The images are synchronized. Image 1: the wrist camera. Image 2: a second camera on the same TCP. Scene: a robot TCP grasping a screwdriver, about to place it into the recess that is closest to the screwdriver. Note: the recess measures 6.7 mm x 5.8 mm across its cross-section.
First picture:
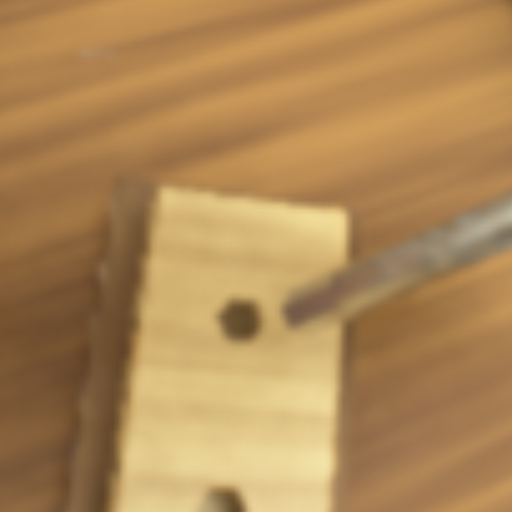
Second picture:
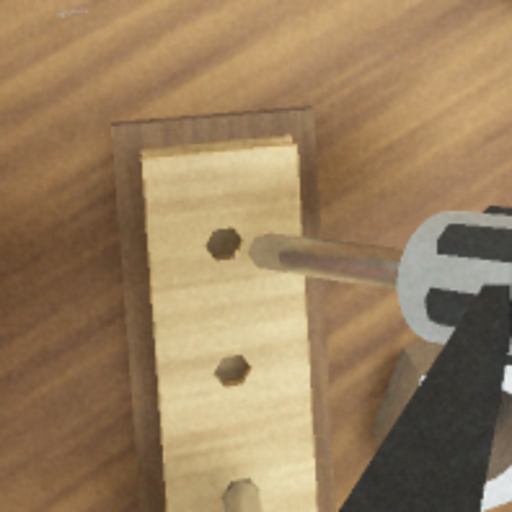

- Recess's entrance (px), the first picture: (241, 319)
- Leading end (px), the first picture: (296, 314)
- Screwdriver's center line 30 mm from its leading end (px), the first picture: (467, 238)
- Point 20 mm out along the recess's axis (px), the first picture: (276, 273)
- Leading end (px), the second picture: (262, 250)
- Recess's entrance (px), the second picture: (224, 244)
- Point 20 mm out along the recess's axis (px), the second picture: (233, 276)
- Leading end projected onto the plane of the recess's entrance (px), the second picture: (259, 241)
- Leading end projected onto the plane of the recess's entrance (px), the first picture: (285, 326)

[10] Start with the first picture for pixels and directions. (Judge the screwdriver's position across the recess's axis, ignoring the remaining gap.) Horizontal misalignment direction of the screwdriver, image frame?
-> right

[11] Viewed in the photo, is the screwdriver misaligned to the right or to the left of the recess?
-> Right

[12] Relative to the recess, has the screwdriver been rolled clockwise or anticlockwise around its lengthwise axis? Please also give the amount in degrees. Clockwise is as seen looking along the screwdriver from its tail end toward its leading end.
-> 0°

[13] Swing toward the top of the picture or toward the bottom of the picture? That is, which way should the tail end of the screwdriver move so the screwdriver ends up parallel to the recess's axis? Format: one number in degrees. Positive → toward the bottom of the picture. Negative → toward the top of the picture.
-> +6

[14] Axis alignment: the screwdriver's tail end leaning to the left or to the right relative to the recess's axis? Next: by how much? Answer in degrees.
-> Right, 27°

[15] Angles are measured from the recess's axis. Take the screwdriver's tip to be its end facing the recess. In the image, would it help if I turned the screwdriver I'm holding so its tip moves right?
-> Yes
